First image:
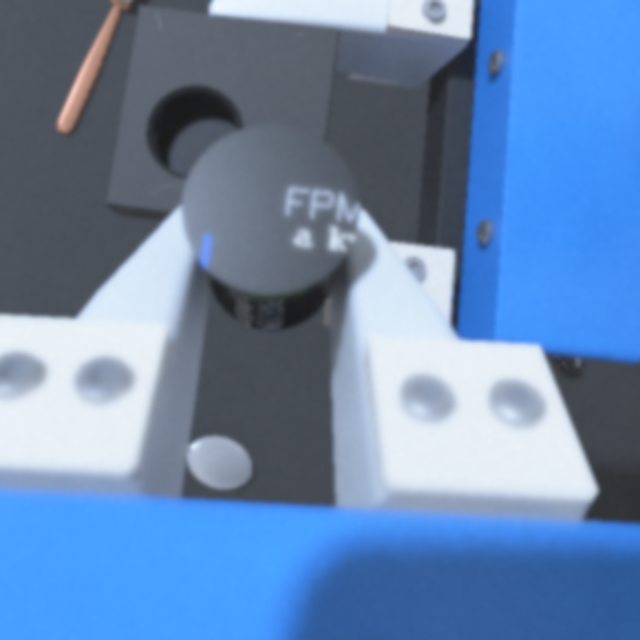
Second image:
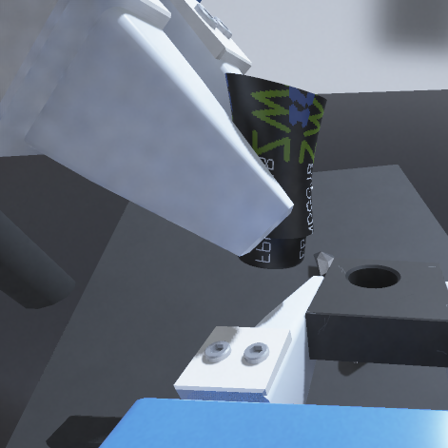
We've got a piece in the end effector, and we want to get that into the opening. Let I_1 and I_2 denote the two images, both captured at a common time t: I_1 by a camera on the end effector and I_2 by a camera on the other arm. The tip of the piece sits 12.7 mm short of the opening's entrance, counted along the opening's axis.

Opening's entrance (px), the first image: [195, 132]
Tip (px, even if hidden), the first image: [272, 276]
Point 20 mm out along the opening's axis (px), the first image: [182, 100]
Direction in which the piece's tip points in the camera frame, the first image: [0.00, 0.30, 0.95]
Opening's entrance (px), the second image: [373, 275]
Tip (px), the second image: [271, 256]
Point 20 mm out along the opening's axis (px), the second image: [374, 217]
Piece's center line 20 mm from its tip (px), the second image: [274, 180]
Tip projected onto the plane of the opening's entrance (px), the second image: [277, 297]
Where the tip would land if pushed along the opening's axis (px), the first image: [272, 280]
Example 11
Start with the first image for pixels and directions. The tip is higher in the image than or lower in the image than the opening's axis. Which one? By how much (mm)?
28.6 mm lower
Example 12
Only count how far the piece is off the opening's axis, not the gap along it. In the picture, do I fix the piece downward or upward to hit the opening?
Fix it upward in the picture.
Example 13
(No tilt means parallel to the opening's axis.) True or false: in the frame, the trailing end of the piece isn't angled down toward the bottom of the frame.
True
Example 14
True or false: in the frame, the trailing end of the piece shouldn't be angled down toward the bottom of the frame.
False
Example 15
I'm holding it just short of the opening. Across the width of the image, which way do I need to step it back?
To the left.
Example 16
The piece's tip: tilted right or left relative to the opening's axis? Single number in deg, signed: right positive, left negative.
1
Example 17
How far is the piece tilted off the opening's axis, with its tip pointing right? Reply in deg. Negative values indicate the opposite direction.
1
